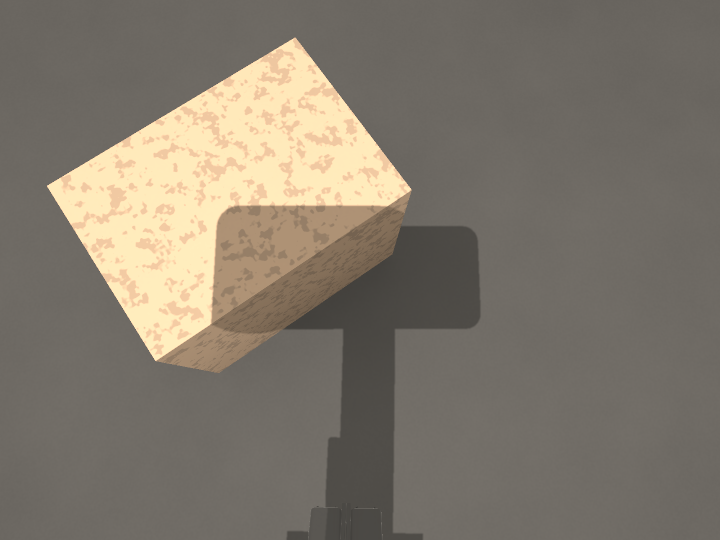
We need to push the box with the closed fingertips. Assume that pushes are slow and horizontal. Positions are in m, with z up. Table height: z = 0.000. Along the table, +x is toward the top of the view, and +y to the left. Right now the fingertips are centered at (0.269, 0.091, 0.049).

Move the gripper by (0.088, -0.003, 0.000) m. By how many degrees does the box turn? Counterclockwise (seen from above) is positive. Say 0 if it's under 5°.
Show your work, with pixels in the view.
The push goes from (345, 533) to (359, 142).
In the view, it goes mostly up.
The center of mass is at (252, 226). Projected to the push's height, it's at (237, 200).
The push's line passes right of the center of mass.
Pushing up, right of the center of mass, turns it counterclockwise.
Answer: 34

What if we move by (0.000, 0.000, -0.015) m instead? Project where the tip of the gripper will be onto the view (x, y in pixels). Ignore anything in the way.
(345, 517)
